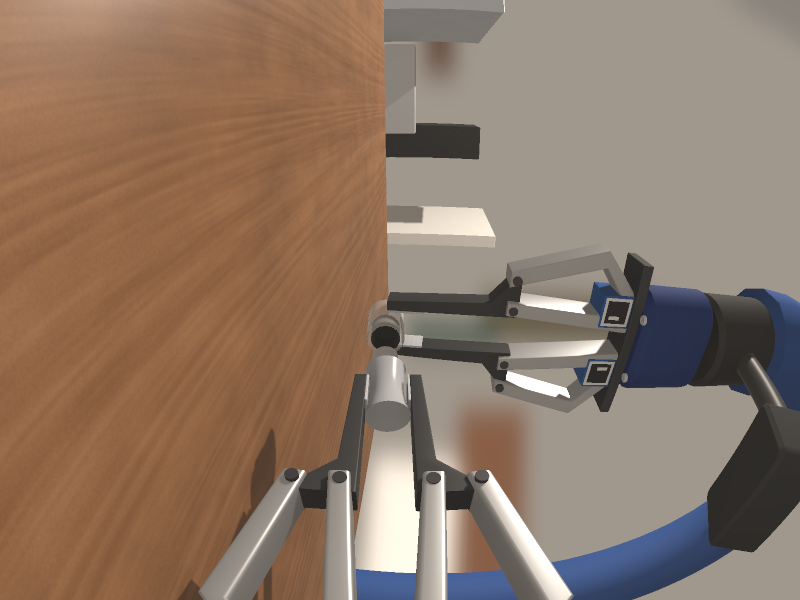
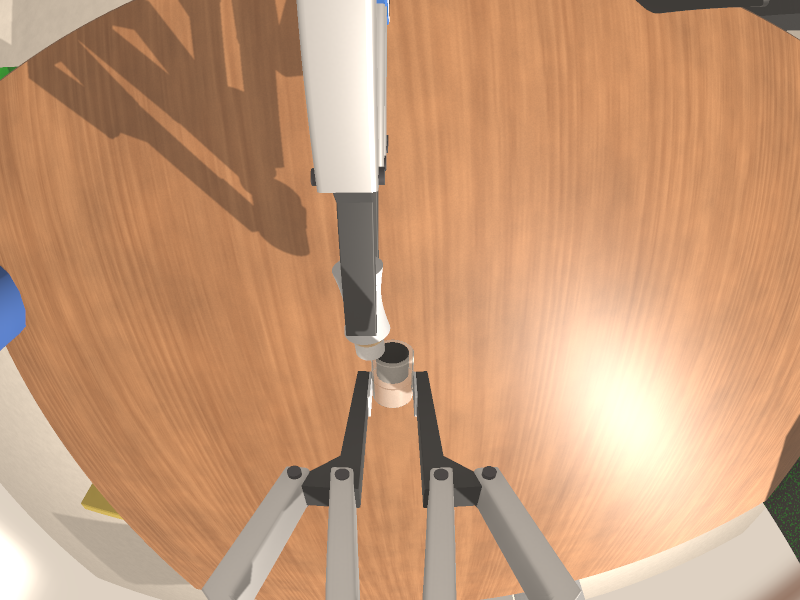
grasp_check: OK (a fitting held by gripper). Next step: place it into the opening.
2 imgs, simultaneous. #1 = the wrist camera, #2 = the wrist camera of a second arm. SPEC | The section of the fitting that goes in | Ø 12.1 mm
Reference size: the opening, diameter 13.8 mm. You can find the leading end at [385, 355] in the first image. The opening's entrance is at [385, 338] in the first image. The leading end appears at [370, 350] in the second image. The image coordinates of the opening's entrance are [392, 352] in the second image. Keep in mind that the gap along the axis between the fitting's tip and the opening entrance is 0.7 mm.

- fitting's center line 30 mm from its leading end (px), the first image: [387, 399]
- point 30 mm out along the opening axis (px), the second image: [392, 290]
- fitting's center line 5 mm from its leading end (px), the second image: [369, 341]
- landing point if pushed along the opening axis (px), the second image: [370, 352]
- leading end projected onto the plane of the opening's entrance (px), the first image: [385, 355]
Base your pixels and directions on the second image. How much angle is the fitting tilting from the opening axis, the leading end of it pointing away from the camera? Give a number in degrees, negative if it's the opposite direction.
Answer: 2
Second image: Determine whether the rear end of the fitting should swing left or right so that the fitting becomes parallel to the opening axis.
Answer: right
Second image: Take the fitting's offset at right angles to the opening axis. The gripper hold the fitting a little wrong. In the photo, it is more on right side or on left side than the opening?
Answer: Left side
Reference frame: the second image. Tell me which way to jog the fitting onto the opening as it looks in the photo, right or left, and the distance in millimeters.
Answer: Right, 9.0 millimeters
